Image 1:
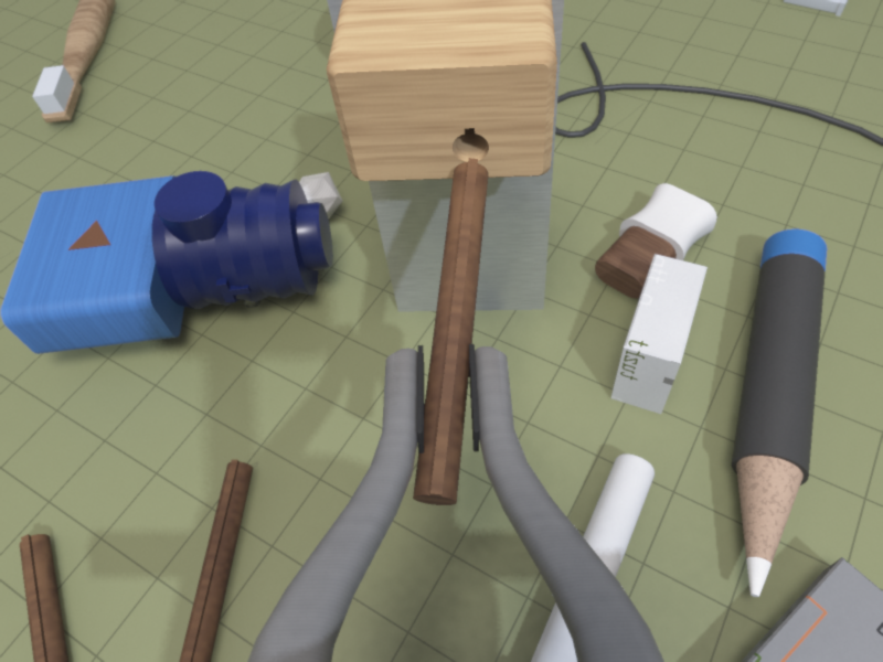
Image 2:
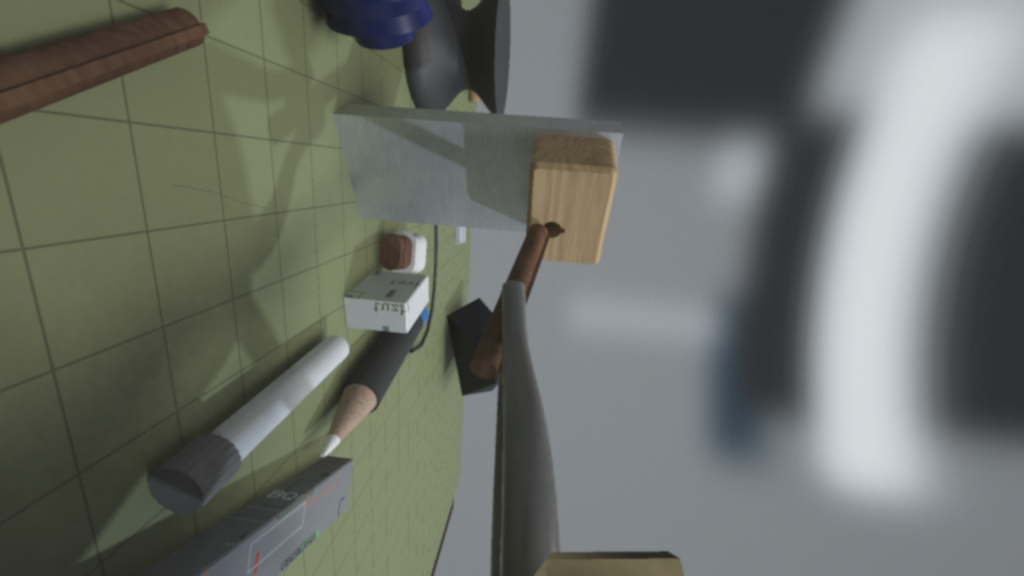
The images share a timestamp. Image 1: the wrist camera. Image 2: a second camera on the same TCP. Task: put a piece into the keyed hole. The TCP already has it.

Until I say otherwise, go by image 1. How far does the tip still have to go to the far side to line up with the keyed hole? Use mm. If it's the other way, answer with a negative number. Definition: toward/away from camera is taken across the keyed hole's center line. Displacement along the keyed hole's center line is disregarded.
-5.2
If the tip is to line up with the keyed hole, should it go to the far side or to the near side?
Near side
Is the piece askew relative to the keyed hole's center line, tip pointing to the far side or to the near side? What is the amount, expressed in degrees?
Near side, 9°
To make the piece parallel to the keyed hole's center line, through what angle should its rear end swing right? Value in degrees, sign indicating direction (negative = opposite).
4
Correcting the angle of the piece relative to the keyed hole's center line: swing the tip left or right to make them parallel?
Left
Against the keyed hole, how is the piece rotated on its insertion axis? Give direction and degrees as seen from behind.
Clockwise 9°
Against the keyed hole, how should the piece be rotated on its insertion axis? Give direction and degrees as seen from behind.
Anticlockwise 9°
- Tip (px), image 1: [471, 173]
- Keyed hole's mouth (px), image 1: [470, 147]
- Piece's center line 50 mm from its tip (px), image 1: [447, 388]
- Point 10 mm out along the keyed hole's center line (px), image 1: [469, 180]
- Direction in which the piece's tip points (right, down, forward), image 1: [0.10, -0.90, 0.43]
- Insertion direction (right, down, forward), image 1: [0.04, -0.82, 0.57]
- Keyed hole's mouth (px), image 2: [551, 229]
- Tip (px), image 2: [538, 231]
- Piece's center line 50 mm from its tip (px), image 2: [504, 316]
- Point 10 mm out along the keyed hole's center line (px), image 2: [550, 245]
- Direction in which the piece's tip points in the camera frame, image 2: [0.25, -0.61, 0.75]
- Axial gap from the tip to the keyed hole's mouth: 2.2 mm
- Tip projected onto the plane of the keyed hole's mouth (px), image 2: [538, 228]
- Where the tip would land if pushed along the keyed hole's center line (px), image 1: [471, 166]
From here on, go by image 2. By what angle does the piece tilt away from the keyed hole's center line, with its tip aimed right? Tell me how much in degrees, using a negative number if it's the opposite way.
8
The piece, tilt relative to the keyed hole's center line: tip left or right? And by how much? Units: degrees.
Right, 8°
